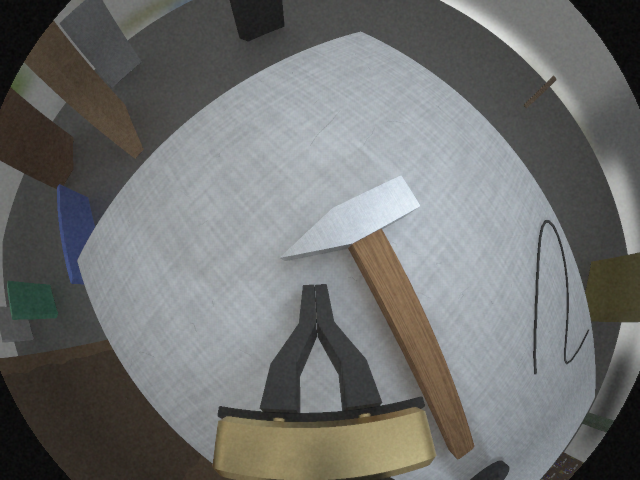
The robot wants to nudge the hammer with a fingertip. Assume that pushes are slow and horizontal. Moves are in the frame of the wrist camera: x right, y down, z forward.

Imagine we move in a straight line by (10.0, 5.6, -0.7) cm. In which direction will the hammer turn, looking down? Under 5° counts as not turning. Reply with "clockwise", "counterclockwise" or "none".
counterclockwise

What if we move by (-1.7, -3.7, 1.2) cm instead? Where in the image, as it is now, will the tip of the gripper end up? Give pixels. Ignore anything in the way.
(291, 238)
